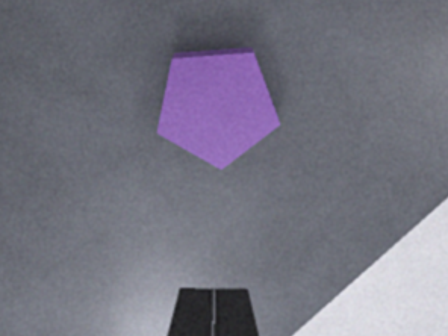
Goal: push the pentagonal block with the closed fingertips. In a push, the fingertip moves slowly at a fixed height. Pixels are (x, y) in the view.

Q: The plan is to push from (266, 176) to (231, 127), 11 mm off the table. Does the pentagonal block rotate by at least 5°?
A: No.
